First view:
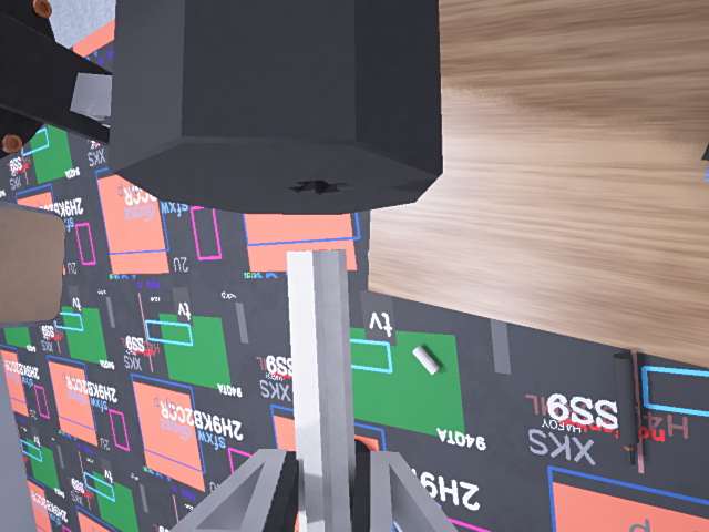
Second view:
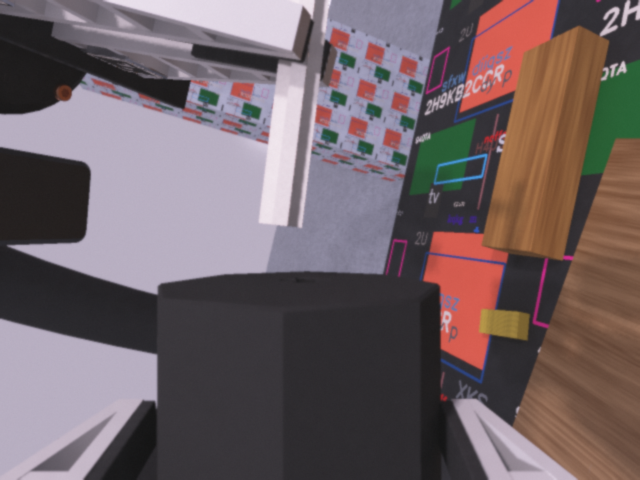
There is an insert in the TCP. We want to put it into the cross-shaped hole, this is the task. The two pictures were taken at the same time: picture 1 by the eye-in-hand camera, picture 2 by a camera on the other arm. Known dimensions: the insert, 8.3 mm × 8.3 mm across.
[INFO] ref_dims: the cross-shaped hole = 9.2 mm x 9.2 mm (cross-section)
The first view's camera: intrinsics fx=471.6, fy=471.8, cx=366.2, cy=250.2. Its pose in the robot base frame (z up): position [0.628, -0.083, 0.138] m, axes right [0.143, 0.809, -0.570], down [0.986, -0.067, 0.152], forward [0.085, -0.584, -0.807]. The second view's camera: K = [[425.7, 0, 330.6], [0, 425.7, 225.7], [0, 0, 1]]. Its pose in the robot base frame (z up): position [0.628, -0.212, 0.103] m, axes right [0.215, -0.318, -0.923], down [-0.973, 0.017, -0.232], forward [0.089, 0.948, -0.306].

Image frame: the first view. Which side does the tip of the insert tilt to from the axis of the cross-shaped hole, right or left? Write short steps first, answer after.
Tip at (316, 250)
30 mm back along its center line: (325, 453)
If it were straight, that would be at (316, 463)
The difference has a component of 9.5 px right
At about 6.98 px/mm, that's 9.5 / 6.98 = 1.4 mm
Its back end leans asin(1.4 / 30) = 3° that way, so its tip points left
=> Left
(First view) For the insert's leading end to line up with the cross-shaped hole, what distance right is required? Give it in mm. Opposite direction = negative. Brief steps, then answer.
Tip at (316, 250), cross-shaped hole at (321, 188)
Gap along the axis ≈ 10.5 mm
Pushed straight in, it lands at (316, 180)
Its miss has a component of 5.0 px left
Scale that way ≈ 6.52 px/mm
Offset = 5.0 / 6.52 = 0.8 mm
=> 0.8
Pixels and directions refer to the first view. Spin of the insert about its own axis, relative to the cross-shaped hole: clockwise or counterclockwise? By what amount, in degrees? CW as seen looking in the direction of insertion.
4° counterclockwise
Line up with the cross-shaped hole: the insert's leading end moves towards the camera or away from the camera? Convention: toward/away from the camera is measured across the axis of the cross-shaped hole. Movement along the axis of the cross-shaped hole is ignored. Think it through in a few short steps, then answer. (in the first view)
The first view: tip at (316, 250), cross-shaped hole at (321, 188)
The second view: tip at (280, 225), cross-shaped hole at (305, 279)
Let g be the gap along the axis, d the offset away from the first view's camera, and s the offset to the right in the first view
s ≈ -0.8 mm
In the first view it looks 9.1 mm out along the axis: 0.97 g + 0.23 d = 9.1
In the second view it looks -4.9 mm across the axis (right is positive): 0.89 d + 0.45 s = -4.9
Solving: g = 10.6 mm, d = -5.1 mm
=> Away
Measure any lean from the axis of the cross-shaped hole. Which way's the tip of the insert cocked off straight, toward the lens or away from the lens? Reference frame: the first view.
Toward
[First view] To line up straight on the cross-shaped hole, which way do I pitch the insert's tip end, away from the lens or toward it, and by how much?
Away from the lens, 6°
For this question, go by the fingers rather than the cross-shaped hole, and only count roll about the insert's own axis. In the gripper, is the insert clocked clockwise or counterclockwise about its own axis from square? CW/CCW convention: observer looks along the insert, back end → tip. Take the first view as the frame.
Counterclockwise
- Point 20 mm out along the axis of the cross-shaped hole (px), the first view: (321, 314)
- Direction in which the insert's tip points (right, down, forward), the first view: [-0.04, -1.00, -0.02]
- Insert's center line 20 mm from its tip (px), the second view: (293, 124)
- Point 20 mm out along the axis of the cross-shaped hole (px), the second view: (305, 176)
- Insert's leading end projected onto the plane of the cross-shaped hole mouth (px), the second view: (280, 279)
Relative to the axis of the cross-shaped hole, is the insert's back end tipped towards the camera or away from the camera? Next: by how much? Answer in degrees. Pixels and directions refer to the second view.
1° towards
